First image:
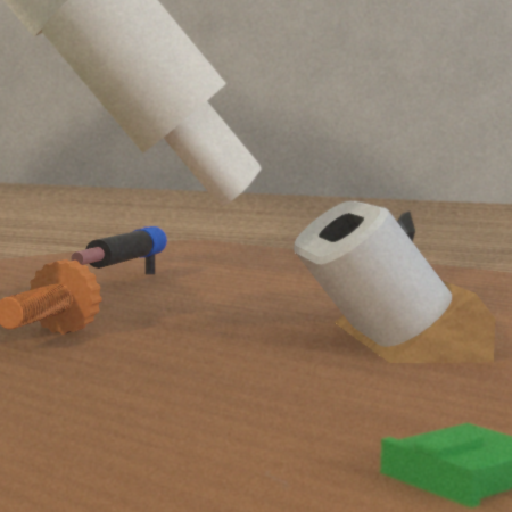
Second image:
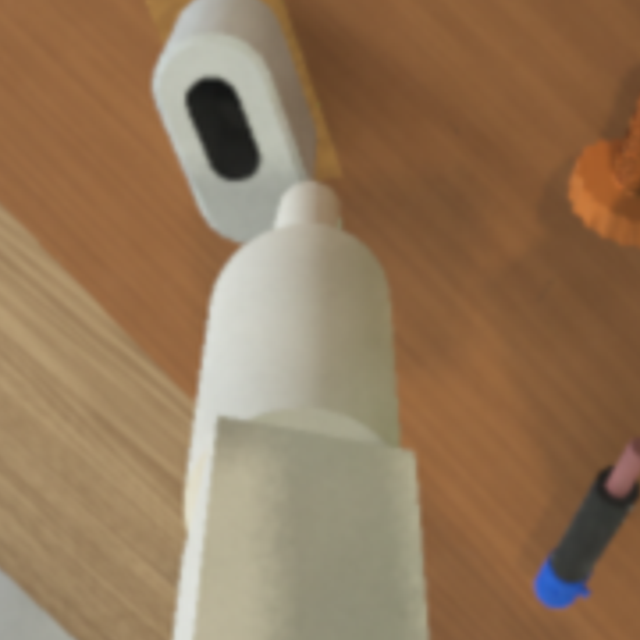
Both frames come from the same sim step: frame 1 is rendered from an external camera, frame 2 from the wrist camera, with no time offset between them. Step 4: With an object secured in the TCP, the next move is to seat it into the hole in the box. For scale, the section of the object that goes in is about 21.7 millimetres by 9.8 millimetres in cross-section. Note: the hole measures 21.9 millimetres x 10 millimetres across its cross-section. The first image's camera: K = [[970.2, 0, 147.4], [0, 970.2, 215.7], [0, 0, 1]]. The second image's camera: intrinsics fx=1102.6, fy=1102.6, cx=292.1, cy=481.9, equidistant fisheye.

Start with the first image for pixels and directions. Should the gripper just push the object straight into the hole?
Not yet. Tilt the object's tail end 2.2° to the near side, pivoting on its tip. Twist it 30.6° counterclockwise, as seen from its tail end. Move the object 14 mm right and 12 mm to the near side. Then slide it straight in.
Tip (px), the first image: (241, 187)
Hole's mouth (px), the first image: (340, 227)
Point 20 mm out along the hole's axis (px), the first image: (292, 165)
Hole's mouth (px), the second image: (223, 130)
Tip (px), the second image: (302, 233)
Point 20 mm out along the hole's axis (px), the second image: (209, 179)
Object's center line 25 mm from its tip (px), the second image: (299, 321)
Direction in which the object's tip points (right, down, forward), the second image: [0.02, -0.71, 0.71]
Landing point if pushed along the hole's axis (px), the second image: (308, 175)
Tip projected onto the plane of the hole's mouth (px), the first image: (291, 250)
